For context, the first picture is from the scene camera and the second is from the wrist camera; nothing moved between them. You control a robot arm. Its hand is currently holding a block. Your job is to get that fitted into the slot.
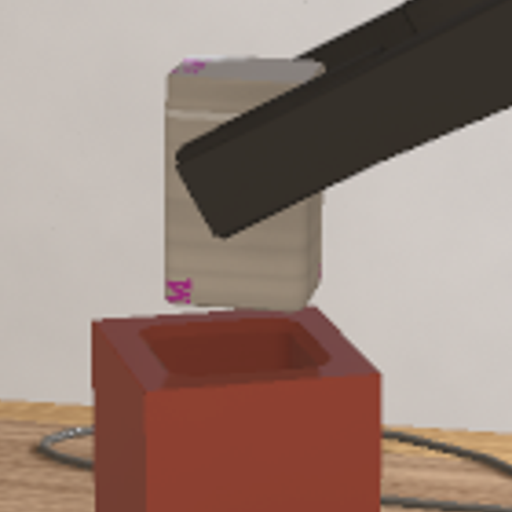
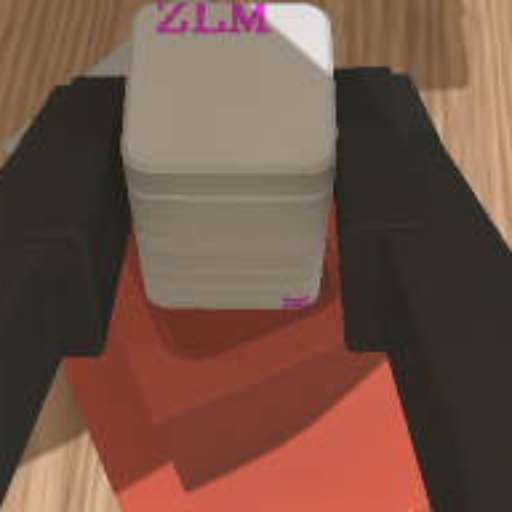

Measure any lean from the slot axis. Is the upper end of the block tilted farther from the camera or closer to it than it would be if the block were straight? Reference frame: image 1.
farther
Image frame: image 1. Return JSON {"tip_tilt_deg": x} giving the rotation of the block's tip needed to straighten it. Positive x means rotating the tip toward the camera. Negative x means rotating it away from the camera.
{"tip_tilt_deg": -4}
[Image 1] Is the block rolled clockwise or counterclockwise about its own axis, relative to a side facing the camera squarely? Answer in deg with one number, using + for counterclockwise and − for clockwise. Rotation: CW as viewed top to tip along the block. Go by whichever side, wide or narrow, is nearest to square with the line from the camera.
-9
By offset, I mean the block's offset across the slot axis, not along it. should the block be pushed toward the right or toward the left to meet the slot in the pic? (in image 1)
toward the left
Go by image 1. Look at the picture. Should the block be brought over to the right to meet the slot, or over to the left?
left
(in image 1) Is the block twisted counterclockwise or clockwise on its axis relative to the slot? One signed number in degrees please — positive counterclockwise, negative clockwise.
-24
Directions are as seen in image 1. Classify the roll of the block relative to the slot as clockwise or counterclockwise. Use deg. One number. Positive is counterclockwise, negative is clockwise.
-24
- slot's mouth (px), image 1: (234, 345)
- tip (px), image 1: (243, 293)
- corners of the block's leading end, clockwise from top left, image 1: (188, 274), (319, 282), (300, 312), (164, 304)
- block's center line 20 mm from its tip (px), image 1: (245, 185)
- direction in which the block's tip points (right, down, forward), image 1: [-0.05, 0.95, 0.32]
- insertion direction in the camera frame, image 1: [-0.04, 0.92, 0.38]
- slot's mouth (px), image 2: (228, 253)
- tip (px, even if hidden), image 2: (232, 234)
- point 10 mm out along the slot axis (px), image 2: (223, 225)
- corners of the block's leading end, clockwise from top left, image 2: (155, 165), (309, 166), (315, 306), (149, 305)
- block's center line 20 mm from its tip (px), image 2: (231, 168)
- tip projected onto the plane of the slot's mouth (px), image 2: (236, 261)
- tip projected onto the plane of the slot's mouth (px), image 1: (243, 344)
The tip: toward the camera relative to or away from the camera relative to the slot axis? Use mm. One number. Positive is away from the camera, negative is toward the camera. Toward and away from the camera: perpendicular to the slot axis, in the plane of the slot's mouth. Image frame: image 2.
-1.7
